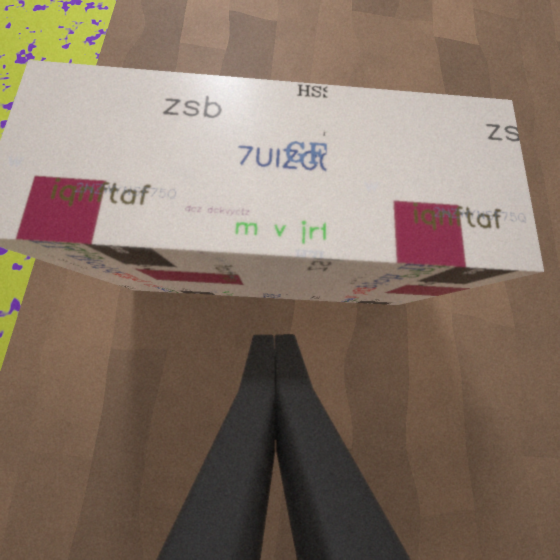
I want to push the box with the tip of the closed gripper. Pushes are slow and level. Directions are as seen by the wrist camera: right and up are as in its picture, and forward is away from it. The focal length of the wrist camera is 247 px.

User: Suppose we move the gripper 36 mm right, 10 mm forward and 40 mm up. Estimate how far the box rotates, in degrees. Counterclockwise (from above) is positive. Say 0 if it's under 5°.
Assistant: 21

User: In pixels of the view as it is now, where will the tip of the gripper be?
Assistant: [359, 259]

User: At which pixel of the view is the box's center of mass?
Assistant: [271, 221]

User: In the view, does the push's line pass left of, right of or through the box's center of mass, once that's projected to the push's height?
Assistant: Right of it

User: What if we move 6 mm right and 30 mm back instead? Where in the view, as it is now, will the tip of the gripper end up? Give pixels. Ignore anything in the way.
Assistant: [295, 400]

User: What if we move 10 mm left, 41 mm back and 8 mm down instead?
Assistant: [222, 464]

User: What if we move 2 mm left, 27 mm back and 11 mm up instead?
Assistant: [262, 356]
